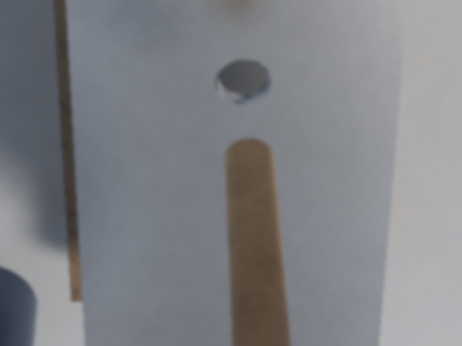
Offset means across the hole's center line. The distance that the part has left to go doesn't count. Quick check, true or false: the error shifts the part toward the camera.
True
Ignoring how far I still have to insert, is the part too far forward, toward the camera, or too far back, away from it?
It's too far forward.
